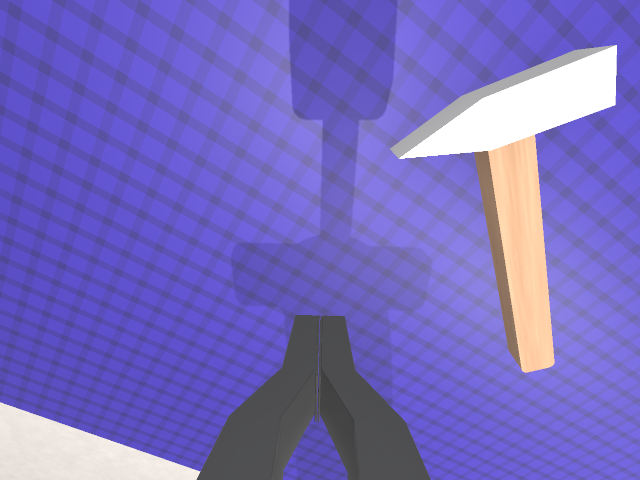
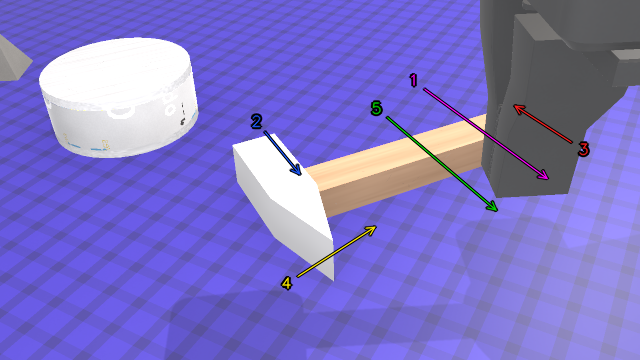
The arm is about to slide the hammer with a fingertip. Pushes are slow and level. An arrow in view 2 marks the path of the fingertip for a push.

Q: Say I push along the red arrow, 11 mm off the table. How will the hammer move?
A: It slides, and turns counterclockwise by about 15° (seen from above).
